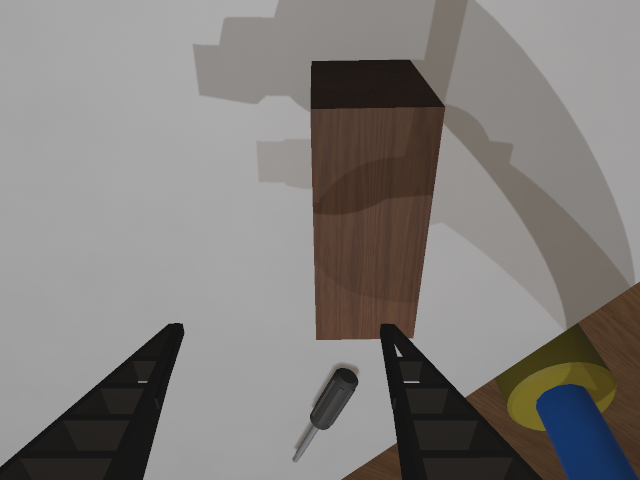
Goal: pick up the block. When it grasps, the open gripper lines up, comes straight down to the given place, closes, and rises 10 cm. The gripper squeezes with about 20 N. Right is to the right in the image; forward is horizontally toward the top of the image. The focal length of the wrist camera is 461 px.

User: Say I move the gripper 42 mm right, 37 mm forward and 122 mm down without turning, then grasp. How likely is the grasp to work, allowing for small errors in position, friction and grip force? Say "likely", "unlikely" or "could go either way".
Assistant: could go either way
